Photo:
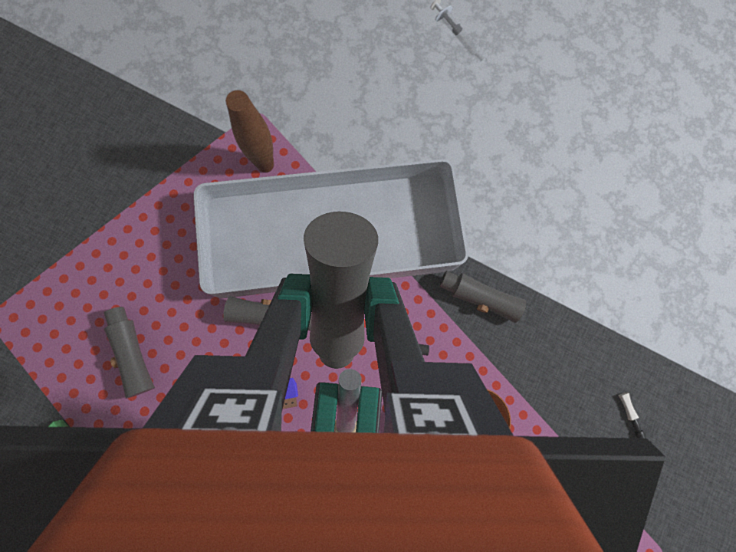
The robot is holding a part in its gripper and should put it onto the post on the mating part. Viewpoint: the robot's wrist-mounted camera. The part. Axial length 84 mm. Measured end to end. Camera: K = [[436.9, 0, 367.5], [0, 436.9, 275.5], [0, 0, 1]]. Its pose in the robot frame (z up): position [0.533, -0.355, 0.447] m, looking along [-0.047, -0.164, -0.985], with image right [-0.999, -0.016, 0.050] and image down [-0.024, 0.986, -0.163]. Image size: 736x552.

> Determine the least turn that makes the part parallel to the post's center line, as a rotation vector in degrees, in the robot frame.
[2, 0, 0]

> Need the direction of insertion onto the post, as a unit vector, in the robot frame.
[0.03, 0.51, -0.86]

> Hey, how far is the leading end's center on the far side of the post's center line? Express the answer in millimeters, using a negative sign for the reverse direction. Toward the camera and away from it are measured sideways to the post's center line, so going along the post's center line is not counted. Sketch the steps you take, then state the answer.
Leading end at (336, 352), post at (350, 379)
Gap along the axis ≈ 30.1 mm
Pushed straight on, it lands at (335, 380)
Its miss has a component of 1.6 px to the near side
Scale that way ≈ 1.67 px/mm
Offset = 1.6 / 1.67 = 1.0 mm
Answer: -1.0

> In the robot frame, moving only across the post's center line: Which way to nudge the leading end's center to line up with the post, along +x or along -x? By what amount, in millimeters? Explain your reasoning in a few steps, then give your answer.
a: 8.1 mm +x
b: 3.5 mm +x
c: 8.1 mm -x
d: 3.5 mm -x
Move right ≈ 8.1 mm, along [-1.00, 0.05, 0.00]
Move to the far side ≈ 1.0 mm, along [-0.04, -0.86, -0.51]
x: 8.1 × -1.0 + 1.0 × -0.04 = -8.1 mm
Answer: c

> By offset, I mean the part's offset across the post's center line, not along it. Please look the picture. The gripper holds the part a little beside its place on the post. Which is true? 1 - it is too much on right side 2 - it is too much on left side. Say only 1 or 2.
2

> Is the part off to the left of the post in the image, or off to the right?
It's off to the left.

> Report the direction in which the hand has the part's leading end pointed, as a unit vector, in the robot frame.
[0.02, 0.47, -0.88]

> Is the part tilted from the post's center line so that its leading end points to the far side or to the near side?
Far side

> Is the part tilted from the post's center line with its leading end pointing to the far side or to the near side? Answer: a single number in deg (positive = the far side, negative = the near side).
2
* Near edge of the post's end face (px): (349, 390)
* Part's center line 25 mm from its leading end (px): (337, 326)
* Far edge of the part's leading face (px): (337, 336)
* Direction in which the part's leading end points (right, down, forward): [-0.08, 0.61, 0.79]
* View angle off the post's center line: 27°
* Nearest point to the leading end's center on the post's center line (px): (352, 351)
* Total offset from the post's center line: 8.2 mm
